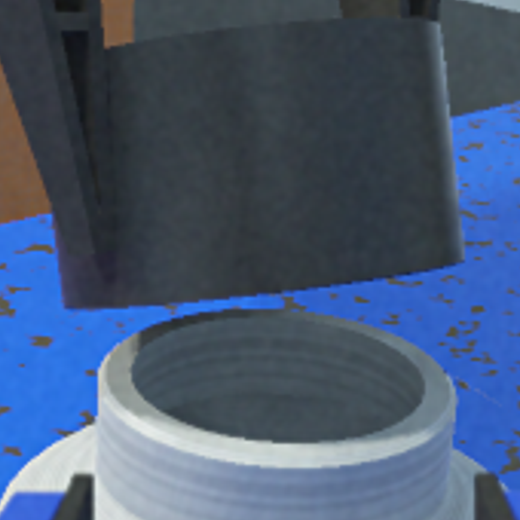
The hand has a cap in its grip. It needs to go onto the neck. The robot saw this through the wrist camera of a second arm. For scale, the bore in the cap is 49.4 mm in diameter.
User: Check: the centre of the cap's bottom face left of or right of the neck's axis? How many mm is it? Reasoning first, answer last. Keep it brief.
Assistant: Lower end at (264, 283), neck at (278, 374)
Gap along the axis ≈ 11.8 mm
Pushed straight on, it lands at (259, 365)
Its miss has a component of 19.1 px left
Scale that way ≈ 7.5 px/mm
Offset = 19.1 / 7.5 = 2.5 mm
Answer: 2.5 mm left
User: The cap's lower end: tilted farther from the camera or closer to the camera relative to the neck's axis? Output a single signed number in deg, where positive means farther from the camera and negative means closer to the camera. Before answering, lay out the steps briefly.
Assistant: If it were straight, the cap would be seen about 69° from end-on
It's seen about 87° from end-on
Its top leans 87 - 69 = 18° farther from the camera, so its lower end points closer to the camera
Answer: -18
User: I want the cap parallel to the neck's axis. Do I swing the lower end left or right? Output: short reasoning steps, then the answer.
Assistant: Lower end at (264, 283)
30 mm back along its center line: (237, 54)
If it were straight, that would be at (278, 58)
The difference has a component of 42.6 px left
At about 7.9 px/mm, that's 42.6 / 7.9 = 5.4 mm
Its top leans asin(5.4 / 30) = 10° that way, so its lower end points right
Answer: left
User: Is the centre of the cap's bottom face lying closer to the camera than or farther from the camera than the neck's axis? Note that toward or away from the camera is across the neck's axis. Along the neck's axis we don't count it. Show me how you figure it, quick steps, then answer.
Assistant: Lower end at (264, 283), neck at (278, 374)
Gap along the axis ≈ 11.8 mm
Pushed straight on, it lands at (259, 365)
Its miss has a component of 8.4 px farther from the camera
Scale that way ≈ 3.14 px/mm
Offset = 8.4 / 3.14 = 2.7 mm
Answer: farther
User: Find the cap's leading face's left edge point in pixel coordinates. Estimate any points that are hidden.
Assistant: (65, 306)
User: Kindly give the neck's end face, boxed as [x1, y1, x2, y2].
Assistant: [105, 308, 449, 456]
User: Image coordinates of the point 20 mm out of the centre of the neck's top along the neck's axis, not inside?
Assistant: (287, 232)
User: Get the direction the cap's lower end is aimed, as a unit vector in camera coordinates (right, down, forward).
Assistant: [0.12, 0.99, 0.07]
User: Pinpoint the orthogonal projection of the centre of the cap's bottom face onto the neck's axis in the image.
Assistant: (283, 292)
